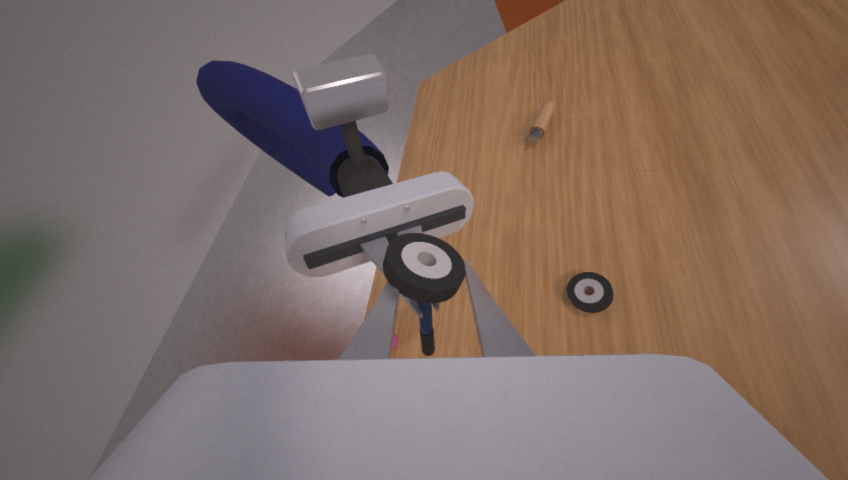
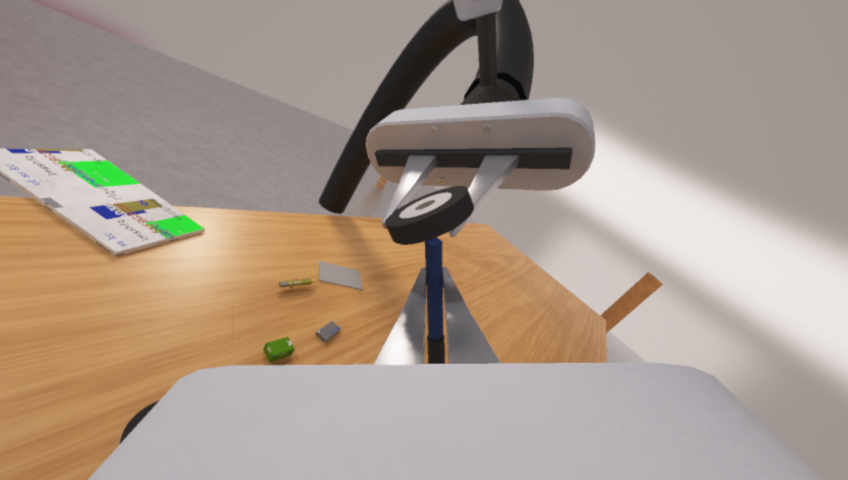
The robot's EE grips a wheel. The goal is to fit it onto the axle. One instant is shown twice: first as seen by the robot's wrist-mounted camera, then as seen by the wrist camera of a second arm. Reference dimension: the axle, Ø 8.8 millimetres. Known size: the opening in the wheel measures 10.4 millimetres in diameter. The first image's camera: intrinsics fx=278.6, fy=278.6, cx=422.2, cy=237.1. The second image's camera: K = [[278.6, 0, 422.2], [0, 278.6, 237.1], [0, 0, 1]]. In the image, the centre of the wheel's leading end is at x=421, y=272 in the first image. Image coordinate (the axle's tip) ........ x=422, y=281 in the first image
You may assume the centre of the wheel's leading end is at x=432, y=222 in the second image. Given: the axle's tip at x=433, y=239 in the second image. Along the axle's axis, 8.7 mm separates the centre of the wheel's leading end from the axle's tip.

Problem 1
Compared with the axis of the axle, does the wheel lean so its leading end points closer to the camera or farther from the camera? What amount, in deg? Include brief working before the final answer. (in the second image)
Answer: If it were straight, the wheel would be seen about 72° from end-on
It's seen about 72° from end-on
Its tail end leans 72 - 72 = 0°
Answer: 0°
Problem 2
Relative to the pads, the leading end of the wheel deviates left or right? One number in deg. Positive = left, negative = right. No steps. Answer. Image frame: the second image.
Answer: -19
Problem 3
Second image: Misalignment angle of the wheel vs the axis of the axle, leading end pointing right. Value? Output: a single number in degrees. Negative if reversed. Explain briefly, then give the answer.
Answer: Leading end at x=432, y=222
10 mm back along its center line: x=424, y=204
If it were straight, that would be at x=432, y=202
The difference has a component of 7.4 px left
At about 2.12 px/mm, that's 7.4 / 2.12 = 3.5 mm
Its tail end leans asin(3.5 / 10) = 20° that way, so its leading end points right
Answer: 20
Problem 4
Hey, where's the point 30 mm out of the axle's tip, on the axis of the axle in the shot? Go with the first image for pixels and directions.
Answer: x=419, y=245
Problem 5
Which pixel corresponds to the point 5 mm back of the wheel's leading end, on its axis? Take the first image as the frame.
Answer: x=424, y=265
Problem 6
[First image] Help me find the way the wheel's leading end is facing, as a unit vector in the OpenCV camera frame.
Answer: [-0.27, 0.76, 0.59]
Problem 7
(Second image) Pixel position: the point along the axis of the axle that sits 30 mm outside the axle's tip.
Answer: x=431, y=178
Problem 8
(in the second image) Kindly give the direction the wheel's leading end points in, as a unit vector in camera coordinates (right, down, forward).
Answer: [0.38, 0.86, 0.33]
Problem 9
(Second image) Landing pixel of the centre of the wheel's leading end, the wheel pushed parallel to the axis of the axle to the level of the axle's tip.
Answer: x=433, y=239
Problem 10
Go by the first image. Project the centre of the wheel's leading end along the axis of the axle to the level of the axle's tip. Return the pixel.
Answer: x=422, y=281
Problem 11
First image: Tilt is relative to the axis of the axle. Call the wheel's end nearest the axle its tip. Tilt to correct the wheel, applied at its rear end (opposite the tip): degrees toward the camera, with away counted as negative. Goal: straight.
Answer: 8°
